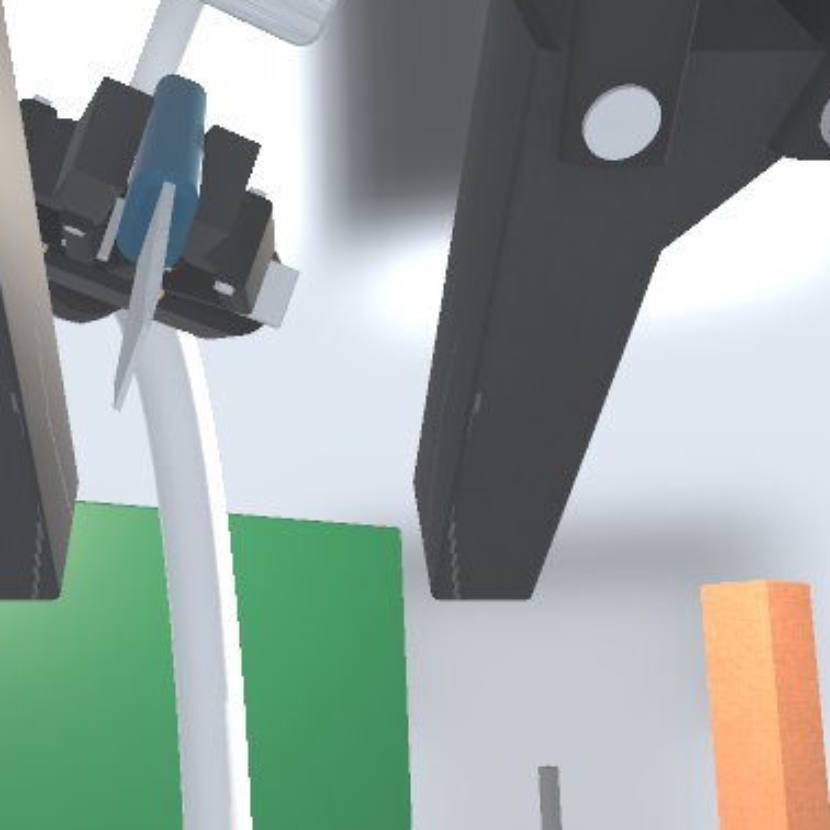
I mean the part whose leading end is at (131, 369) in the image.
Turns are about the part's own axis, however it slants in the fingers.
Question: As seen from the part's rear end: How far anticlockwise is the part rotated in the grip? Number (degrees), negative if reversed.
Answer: -3.0

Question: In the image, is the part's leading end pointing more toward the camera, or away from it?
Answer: toward

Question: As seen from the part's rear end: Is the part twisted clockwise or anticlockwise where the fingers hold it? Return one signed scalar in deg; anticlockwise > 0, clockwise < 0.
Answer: -3.0

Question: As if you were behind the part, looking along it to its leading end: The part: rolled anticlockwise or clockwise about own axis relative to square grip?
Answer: clockwise
